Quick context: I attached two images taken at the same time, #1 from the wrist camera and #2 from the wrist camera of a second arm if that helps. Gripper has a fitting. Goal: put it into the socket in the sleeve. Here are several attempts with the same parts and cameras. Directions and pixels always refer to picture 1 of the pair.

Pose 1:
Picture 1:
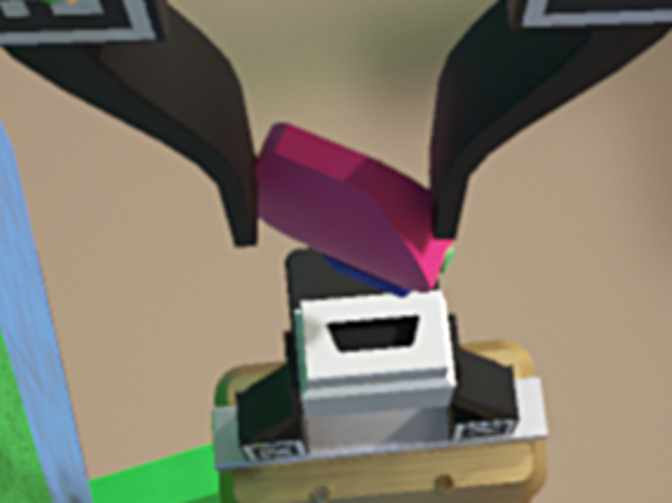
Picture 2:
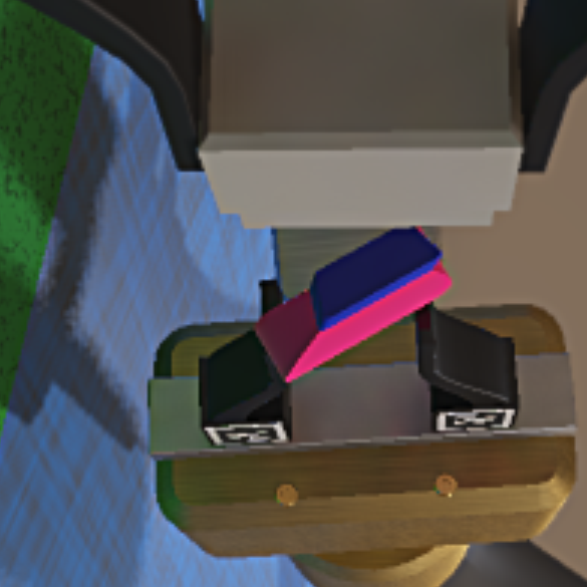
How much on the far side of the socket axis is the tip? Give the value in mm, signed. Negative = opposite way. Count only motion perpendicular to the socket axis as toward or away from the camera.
+4.5
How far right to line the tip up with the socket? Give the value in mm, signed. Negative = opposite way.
+0.5

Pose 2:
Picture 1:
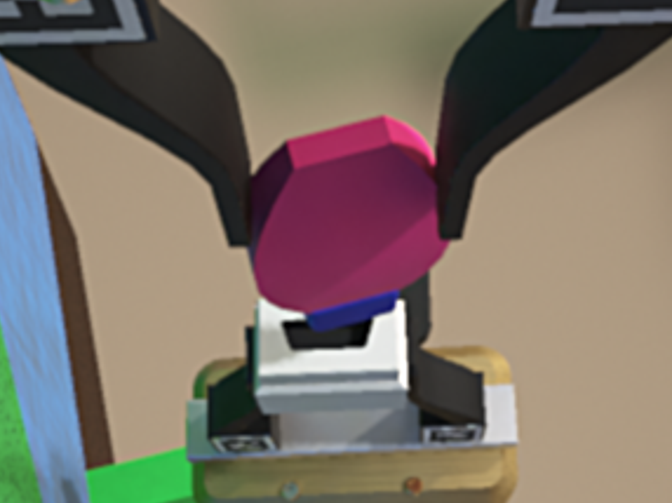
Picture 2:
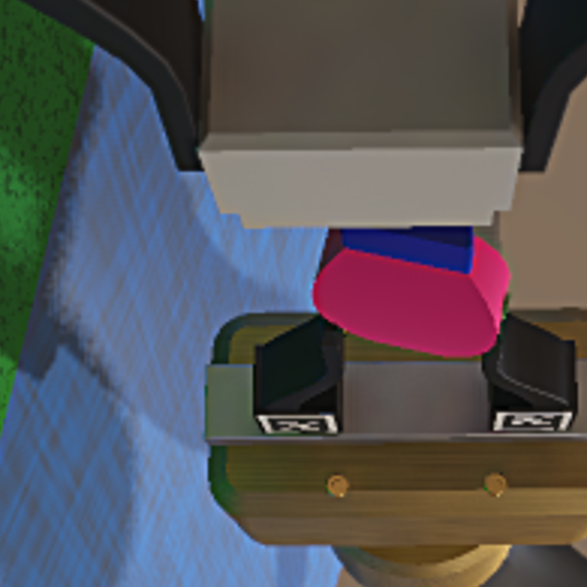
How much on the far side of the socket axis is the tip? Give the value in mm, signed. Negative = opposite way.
-3.4
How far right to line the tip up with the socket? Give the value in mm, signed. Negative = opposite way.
-4.9

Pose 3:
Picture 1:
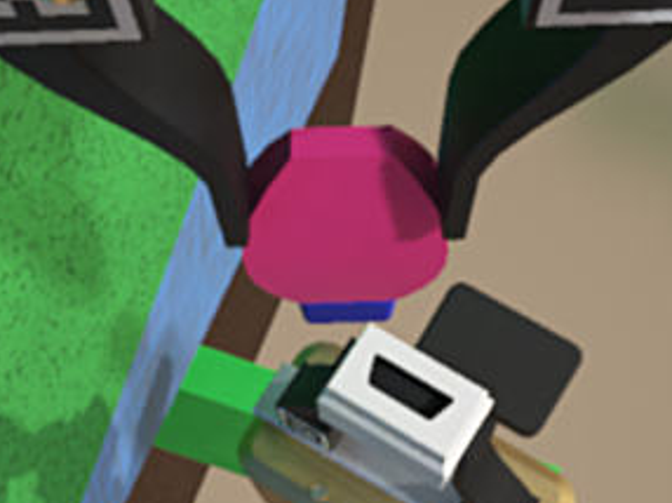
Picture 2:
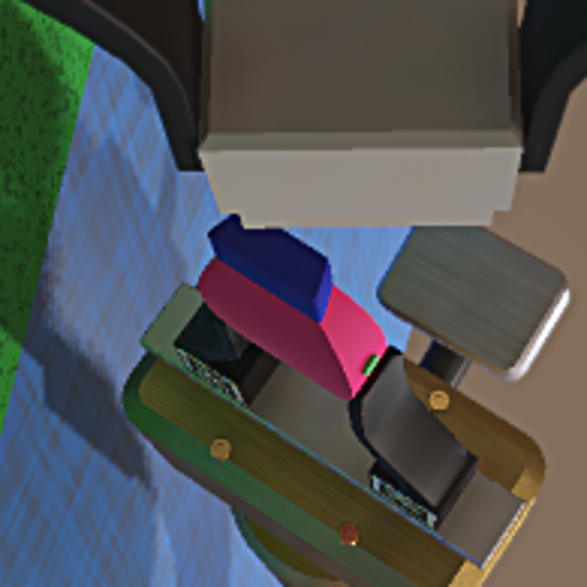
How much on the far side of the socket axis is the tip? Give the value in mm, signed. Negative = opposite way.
+6.5
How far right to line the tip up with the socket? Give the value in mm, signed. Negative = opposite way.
+12.0

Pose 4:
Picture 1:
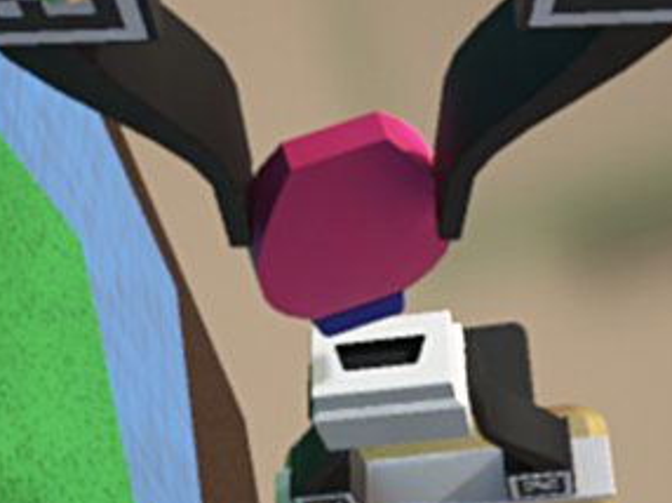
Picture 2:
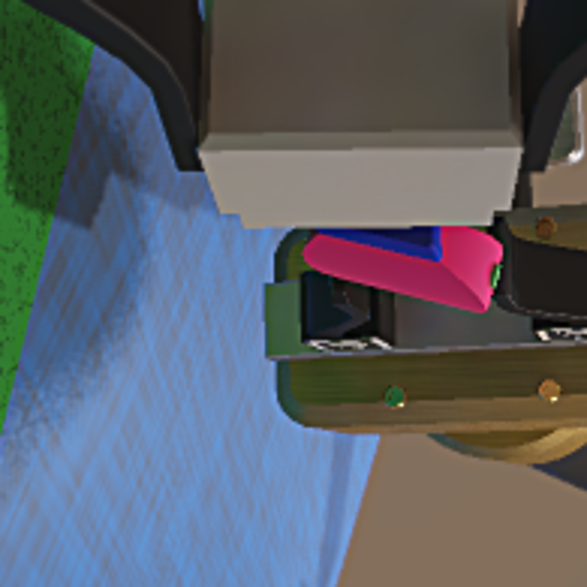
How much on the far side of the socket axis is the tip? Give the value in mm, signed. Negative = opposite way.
-3.8
